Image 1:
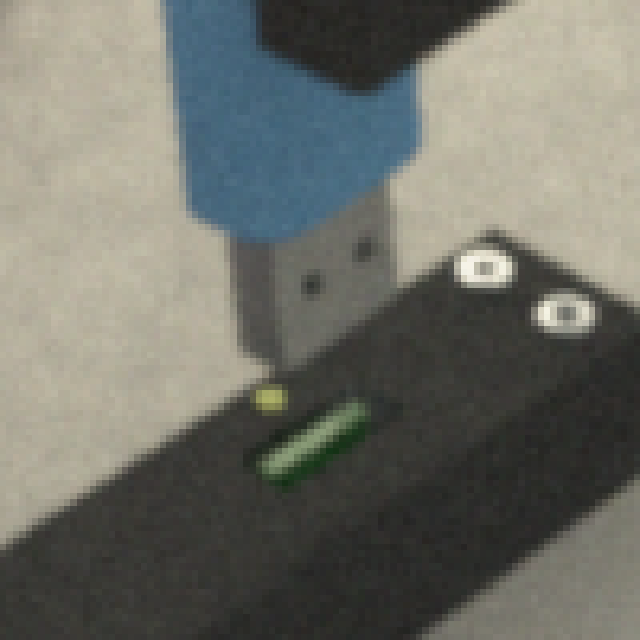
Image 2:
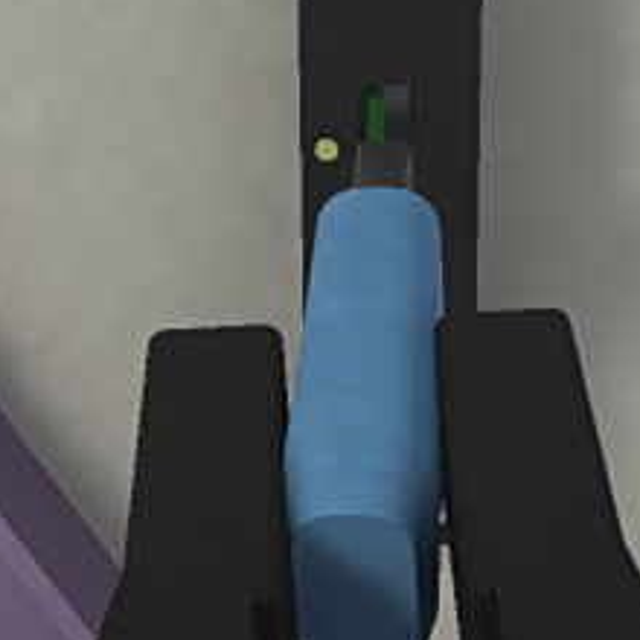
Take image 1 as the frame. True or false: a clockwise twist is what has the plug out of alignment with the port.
False

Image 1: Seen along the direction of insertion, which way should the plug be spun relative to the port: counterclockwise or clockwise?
It should be spun clockwise.

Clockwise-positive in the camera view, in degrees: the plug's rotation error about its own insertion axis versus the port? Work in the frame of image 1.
-3°

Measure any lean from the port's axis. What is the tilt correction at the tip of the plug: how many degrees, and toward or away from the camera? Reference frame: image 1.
3° away from the camera

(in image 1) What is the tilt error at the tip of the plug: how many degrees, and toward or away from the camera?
3° toward the camera

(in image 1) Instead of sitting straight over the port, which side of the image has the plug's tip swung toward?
Right

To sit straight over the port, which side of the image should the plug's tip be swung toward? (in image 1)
Left
